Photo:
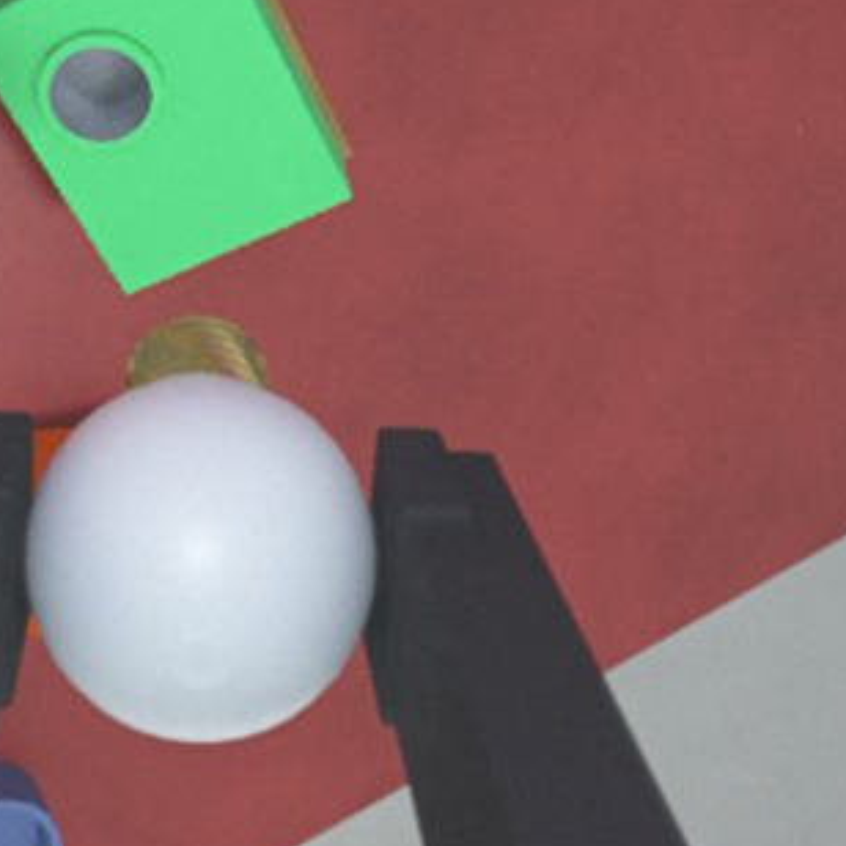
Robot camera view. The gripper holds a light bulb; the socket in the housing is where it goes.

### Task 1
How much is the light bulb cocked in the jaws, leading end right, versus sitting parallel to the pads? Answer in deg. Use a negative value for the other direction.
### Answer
0
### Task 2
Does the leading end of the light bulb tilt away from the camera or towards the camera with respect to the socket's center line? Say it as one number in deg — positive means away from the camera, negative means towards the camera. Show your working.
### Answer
Leading end at (197, 377)
50 mm back along its center line: (200, 652)
If it were straight, that would be at (202, 754)
The difference has a component of 89.2 px towards the camera
At about 8.34 px/mm, that's 89.2 / 8.34 = 10.7 mm
Its rear end leans asin(10.7 / 50) = 12° that way, so its leading end points away from the camera
=> +12
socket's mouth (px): (100, 95)
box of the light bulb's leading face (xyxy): [133, 317, 262, 435]
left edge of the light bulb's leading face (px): (132, 372)
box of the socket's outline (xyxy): [48, 46, 151, 142]
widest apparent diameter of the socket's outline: 104 px
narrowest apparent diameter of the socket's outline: 95 px
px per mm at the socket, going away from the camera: 5.2
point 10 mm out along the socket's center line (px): (96, 119)
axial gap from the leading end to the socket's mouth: 81.4 mm
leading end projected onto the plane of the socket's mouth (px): (193, 96)
